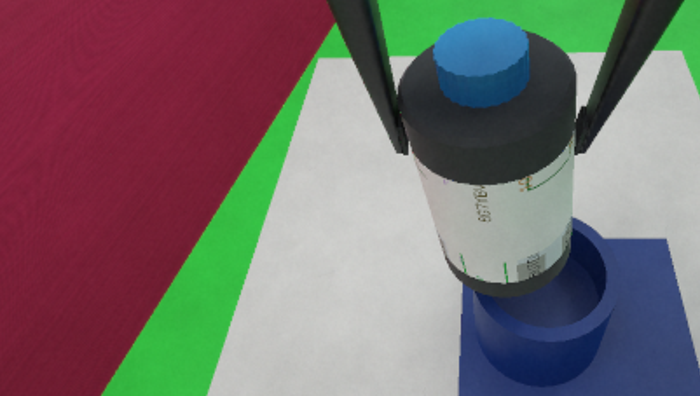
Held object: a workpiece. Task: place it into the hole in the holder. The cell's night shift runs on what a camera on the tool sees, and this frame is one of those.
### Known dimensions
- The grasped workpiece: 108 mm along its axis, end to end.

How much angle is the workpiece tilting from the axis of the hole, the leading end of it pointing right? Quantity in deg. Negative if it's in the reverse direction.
4.9
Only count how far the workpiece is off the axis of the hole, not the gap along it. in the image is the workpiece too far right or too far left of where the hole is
too far left
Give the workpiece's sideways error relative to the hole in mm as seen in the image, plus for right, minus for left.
-19.2 mm
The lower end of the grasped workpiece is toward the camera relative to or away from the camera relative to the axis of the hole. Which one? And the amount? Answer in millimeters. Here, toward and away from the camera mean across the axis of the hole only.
toward, 3.9 mm
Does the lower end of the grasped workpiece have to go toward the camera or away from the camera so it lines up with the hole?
away
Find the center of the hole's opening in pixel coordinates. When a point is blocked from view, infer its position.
[544, 270]
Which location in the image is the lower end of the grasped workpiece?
[506, 241]
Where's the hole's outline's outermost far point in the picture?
[547, 220]
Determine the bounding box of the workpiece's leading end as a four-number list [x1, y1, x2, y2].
[448, 195, 566, 294]
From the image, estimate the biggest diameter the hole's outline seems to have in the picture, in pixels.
123 px
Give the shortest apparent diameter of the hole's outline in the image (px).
106 px
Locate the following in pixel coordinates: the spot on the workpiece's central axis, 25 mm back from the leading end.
[502, 209]
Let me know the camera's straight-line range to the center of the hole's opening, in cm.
26.7 cm
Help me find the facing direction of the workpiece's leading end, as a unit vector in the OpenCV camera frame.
[0.13, 0.64, 0.75]
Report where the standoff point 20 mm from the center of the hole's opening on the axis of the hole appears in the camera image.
[547, 248]
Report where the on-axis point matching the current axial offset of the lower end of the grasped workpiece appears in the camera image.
[549, 238]
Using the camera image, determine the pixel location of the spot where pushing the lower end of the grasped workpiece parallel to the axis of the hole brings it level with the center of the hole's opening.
[505, 272]
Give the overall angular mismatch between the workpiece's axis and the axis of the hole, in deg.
4.9°
